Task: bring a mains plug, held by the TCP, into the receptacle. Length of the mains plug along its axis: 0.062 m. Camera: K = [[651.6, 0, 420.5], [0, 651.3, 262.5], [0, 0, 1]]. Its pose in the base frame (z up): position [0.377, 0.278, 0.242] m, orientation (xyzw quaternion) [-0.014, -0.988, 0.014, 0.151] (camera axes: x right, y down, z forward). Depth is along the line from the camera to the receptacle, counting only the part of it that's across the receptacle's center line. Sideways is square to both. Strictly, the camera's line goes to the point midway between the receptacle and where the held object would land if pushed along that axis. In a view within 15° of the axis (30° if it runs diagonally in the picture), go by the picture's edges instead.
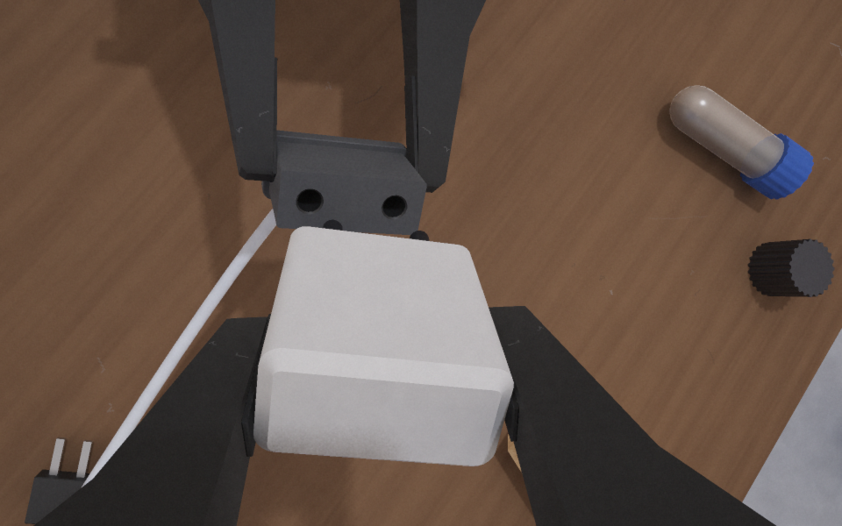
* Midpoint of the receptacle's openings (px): [353, 204]
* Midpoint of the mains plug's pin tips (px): [376, 233]
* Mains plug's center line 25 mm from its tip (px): [378, 287]
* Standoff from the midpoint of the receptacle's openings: 5 mm
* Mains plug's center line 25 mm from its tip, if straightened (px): [405, 290]
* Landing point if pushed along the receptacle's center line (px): [371, 224]
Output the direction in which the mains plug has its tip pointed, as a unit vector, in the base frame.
[-0.20, -0.47, -0.86]
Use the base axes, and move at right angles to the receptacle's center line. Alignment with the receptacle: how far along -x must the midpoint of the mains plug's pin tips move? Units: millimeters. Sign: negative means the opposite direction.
-5
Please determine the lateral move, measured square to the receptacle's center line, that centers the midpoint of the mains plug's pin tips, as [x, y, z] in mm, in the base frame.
[4.6, -4.2, 2.4]
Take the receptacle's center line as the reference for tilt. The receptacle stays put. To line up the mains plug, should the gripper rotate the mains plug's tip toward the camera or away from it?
Rotate the tip 6.7° toward the camera.
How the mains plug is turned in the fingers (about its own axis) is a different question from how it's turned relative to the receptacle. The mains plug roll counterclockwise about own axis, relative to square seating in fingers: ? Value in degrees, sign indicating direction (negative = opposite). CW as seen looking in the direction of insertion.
-9.8
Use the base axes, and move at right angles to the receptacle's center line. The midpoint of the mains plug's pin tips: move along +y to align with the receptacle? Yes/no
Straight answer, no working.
No
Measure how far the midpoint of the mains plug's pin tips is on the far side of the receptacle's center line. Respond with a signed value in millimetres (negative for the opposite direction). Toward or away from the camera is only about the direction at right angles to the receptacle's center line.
6
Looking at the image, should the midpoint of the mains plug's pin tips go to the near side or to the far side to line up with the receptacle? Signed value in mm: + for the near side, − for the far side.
6
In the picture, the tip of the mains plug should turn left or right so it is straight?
left
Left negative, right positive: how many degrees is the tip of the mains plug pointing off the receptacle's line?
9.7°
